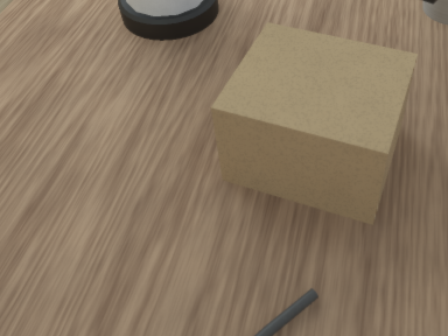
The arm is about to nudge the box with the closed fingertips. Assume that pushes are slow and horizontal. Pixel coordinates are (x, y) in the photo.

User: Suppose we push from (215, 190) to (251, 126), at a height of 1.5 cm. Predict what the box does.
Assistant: It slides, and turns clockwise by about 30° (seen from above).
